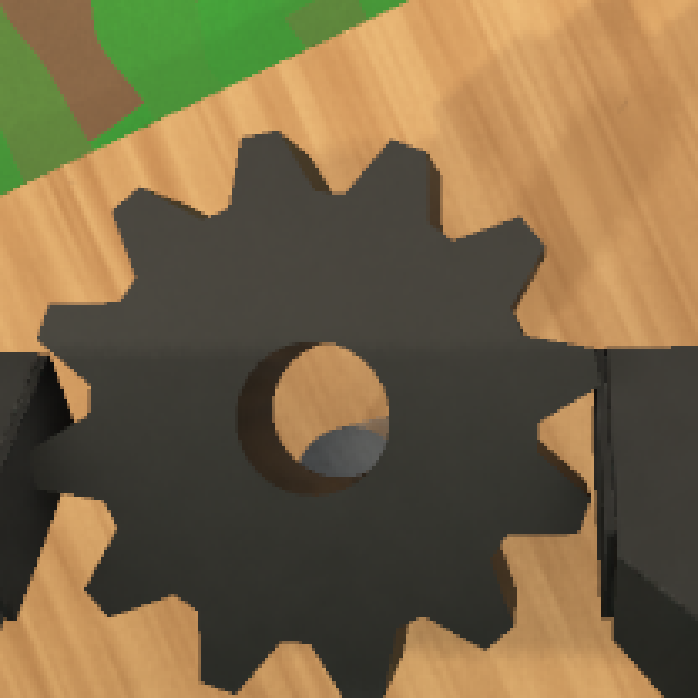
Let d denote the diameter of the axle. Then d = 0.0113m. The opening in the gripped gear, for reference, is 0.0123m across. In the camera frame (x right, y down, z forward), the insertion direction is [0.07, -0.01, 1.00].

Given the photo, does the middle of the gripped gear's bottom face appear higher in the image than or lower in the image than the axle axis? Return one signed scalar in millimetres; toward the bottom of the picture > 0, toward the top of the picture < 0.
-7.7
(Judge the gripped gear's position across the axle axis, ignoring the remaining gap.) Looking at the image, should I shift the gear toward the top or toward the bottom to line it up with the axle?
Shift it toward the bottom of the image.
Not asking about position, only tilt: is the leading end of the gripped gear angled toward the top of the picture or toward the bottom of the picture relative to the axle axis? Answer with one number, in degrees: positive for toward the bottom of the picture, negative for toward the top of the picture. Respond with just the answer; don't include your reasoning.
-1
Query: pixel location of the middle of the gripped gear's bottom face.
(340, 409)
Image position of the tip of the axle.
(350, 483)
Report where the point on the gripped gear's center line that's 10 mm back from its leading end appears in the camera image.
(321, 416)
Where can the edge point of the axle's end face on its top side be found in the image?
(350, 426)
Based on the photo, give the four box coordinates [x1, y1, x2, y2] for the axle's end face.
[294, 426, 407, 540]
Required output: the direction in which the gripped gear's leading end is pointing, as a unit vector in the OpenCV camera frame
[0.02, -0.02, 1.00]
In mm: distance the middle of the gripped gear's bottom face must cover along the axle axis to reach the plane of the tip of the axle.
Can't tell exactly when looking along the axis: probably 3 to 17 mm. A side view would help.
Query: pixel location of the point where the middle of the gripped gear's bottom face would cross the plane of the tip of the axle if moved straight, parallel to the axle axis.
(362, 405)
